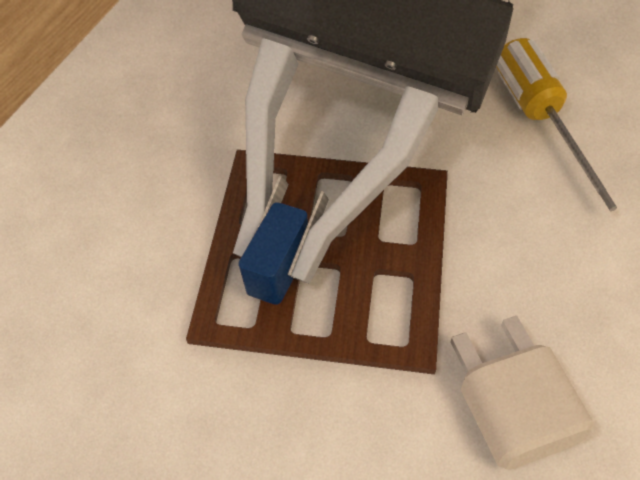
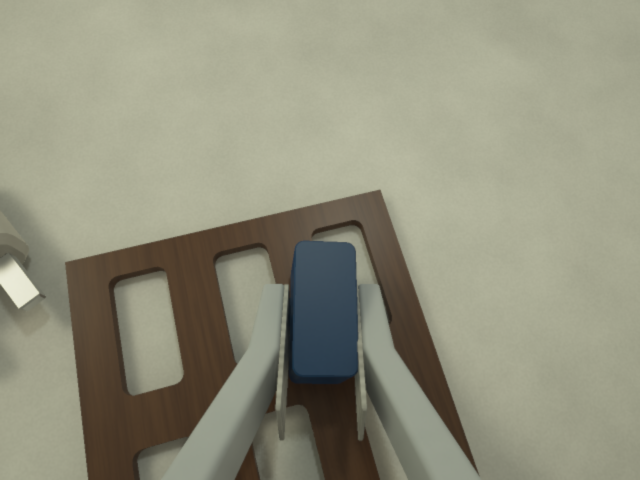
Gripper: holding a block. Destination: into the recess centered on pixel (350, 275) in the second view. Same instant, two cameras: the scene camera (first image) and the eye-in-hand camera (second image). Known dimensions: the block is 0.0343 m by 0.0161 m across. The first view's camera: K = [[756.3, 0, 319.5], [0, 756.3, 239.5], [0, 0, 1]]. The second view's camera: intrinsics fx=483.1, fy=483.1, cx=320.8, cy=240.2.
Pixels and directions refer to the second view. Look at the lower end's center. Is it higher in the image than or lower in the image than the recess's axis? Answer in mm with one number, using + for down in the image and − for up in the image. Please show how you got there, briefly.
Lower end at x=317, y=322, recess at x=350, y=275
Gap along the axis ≈ 1.7 mm
Pushed straight in, it lands at x=317, y=323
Its miss has a component of 48.0 px down in the image
Scale that way ≈ 3.28 px/mm
Offset = 48.0 / 3.28 = 14.6 mm
=> +14.6

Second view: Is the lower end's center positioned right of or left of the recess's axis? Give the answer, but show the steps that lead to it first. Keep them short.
Lower end at x=317, y=322, recess at x=350, y=275
Gap along the axis ≈ 1.7 mm
Pushed straight in, it lands at x=317, y=323
Its miss has a component of 34.1 px left
Scale that way ≈ 3.33 px/mm
Offset = 34.1 / 3.33 = 10.2 mm
=> Left

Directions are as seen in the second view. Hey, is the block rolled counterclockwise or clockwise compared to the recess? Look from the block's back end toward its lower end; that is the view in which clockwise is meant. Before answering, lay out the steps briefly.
Across its lower end, its midline runs from x=289, y=321 to x=344, y=322
Matched to the recess, that would run from x=290, y=329 to x=343, y=315
So it's rolled about 15° clockwise
=> Clockwise

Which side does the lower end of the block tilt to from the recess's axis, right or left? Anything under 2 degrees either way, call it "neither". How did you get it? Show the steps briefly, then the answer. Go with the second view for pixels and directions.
Lower end at x=317, y=322
20 mm back along its center line: x=325, y=307
If it were straight, that would be at x=320, y=308
The difference has a component of 4.2 px right
At about 3.97 px/mm, that's 4.2 / 3.97 = 1.1 mm
Its back end leans asin(1.1 / 20) = 3° that way, so its lower end points left
=> Left

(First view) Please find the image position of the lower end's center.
x=279, y=267

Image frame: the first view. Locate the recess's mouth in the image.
x=242, y=289

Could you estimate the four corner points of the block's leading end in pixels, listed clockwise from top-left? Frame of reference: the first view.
x=279, y=231, x=313, y=242, x=279, y=306, x=244, y=294

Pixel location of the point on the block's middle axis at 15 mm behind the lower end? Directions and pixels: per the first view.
x=275, y=247

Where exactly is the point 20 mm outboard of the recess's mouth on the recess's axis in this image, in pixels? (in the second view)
x=358, y=255

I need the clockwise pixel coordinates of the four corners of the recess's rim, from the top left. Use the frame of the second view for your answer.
x=309, y=230, x=360, y=218, x=394, y=324, x=340, y=339

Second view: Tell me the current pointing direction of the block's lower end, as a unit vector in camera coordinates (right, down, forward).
[-0.10, 0.35, 0.93]

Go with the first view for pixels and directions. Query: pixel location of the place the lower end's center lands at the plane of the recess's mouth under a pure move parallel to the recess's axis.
x=279, y=269
